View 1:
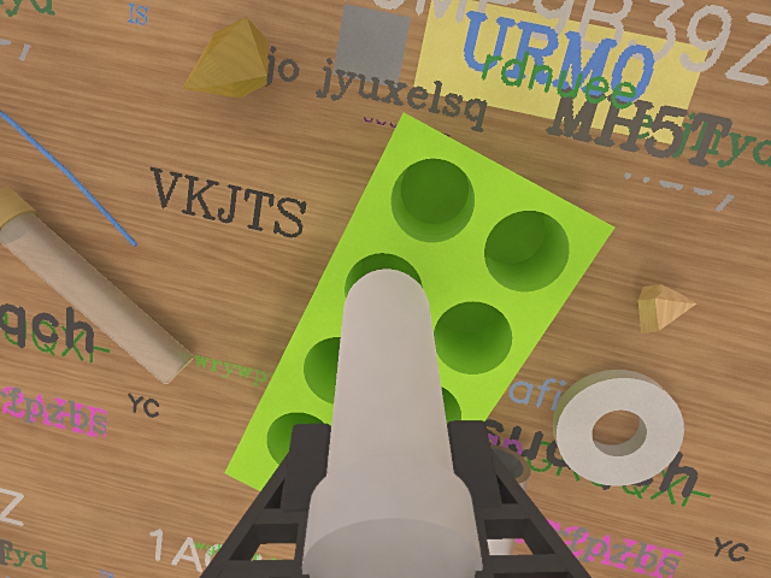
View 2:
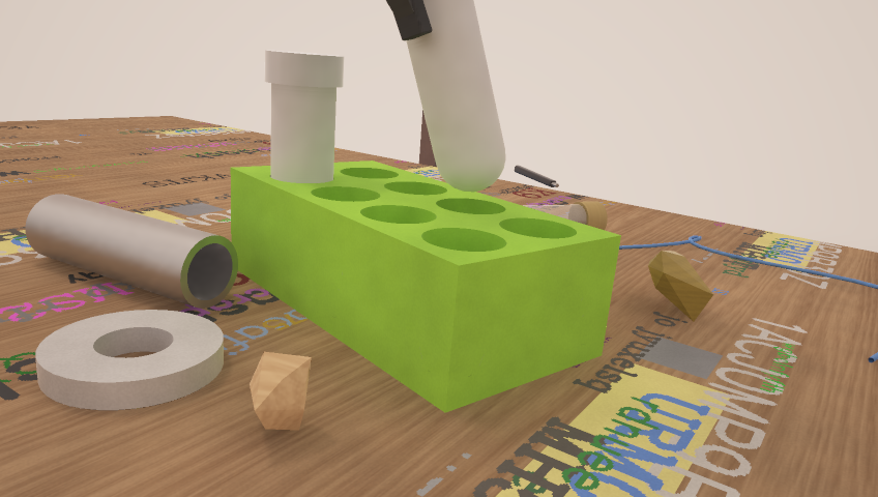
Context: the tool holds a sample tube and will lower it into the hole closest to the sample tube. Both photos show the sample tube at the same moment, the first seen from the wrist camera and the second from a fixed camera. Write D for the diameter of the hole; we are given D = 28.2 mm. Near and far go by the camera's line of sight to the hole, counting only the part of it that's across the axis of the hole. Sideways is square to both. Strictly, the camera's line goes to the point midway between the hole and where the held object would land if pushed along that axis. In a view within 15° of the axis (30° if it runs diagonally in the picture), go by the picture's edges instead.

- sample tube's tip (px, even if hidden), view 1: (386, 289)
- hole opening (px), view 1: (383, 291)
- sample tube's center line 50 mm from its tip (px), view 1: (388, 393)
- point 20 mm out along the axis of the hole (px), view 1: (376, 309)
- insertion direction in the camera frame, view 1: [0.11, -0.27, 0.96]
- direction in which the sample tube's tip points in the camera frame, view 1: [-0.01, -0.54, 0.84]
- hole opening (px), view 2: (470, 205)
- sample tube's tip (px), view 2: (478, 189)
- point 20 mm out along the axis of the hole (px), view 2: (475, 156)
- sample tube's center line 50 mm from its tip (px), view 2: (449, 62)
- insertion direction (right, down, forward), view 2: [-0.08, 0.96, 0.28]
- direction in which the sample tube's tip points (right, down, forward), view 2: [0.23, 0.93, 0.27]
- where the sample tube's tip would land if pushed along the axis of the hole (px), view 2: (476, 207)
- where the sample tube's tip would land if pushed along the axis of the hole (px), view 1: (388, 283)
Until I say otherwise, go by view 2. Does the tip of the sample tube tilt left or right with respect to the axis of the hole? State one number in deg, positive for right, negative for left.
18
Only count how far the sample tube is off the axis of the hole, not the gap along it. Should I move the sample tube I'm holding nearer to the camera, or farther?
I should move it farther.
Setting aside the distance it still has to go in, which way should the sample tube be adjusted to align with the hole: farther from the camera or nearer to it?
Farther
